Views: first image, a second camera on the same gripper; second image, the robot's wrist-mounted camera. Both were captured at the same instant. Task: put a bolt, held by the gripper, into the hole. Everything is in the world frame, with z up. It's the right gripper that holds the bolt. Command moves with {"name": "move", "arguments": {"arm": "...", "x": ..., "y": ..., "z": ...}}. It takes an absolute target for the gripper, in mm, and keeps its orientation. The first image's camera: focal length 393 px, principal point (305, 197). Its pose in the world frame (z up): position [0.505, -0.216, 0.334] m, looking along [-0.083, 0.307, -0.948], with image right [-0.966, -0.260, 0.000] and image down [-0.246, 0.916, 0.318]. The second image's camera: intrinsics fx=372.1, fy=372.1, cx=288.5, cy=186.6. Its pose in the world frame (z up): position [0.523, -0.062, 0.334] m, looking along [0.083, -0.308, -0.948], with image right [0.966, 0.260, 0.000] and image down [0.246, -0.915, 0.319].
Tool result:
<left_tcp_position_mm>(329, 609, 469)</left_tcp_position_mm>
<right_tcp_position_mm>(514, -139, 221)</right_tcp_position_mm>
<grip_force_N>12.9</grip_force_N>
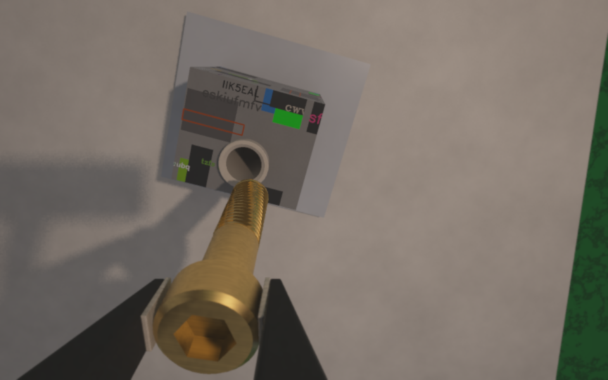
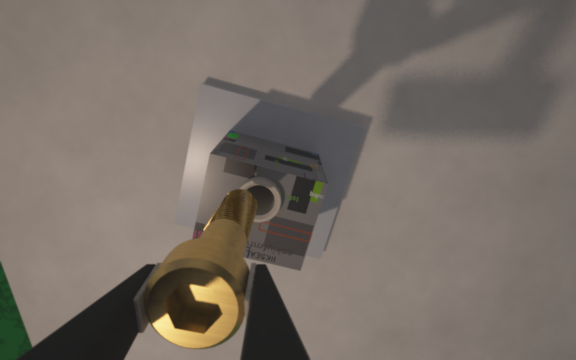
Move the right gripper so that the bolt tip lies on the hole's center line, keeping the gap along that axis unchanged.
{"name": "move", "arguments": {"arm": "right", "x": 524, "y": -146, "z": 221}}

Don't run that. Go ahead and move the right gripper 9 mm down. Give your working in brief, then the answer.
Now at (514, -139, 221)
Move by (0, 0, -9)
x: 514 + 0 = 514
y: -139 + 0 = -139
z: 221 - 9 = 212
Final answer: {"name": "move", "arguments": {"arm": "right", "x": 514, "y": -139, "z": 212}}

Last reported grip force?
12.9 N
